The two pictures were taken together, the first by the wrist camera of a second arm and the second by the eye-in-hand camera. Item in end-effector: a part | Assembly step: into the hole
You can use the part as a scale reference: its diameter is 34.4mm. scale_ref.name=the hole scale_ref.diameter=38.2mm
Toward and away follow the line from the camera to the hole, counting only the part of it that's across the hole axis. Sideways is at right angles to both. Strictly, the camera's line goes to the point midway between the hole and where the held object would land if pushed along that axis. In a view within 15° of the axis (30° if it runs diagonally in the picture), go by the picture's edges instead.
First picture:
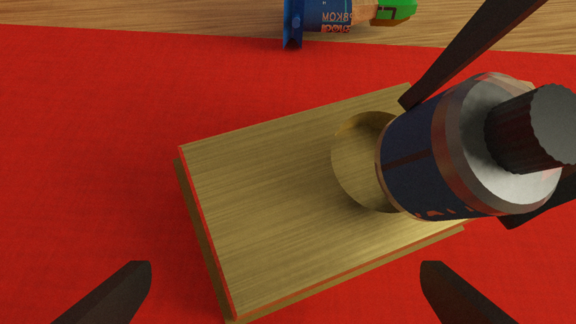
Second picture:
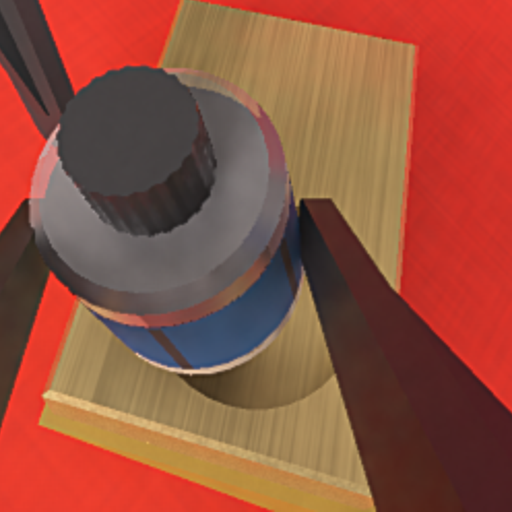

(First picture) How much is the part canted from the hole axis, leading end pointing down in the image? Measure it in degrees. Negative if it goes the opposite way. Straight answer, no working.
-11.8
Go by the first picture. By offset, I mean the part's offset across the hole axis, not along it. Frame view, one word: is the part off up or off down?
down
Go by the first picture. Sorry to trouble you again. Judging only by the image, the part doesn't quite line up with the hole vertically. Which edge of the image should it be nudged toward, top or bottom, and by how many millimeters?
Top, 9.2 mm
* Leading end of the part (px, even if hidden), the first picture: [419, 166]
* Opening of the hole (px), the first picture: [383, 159]
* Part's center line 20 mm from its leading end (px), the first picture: [466, 152]
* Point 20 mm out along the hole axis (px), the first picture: [410, 135]
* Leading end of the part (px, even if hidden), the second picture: [201, 263]
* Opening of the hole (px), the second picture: [250, 291]
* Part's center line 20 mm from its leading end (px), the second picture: [175, 217]
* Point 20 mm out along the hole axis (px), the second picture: [259, 249]
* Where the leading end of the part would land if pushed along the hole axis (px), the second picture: [199, 290]
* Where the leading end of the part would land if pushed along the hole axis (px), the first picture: [400, 180]
